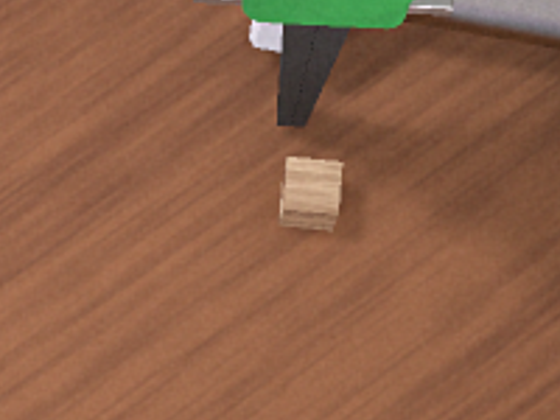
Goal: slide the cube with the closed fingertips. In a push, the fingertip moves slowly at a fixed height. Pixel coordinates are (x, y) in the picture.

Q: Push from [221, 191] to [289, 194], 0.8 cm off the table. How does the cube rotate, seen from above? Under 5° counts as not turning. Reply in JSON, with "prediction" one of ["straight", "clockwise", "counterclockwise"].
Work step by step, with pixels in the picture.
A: In the picture, it goes mostly right.
The center of mass is at [310, 194].
The push's line passes through the center of mass.
Pushing right, through the center of mass, slides it with almost no turn.
Answer: {"prediction": "straight"}
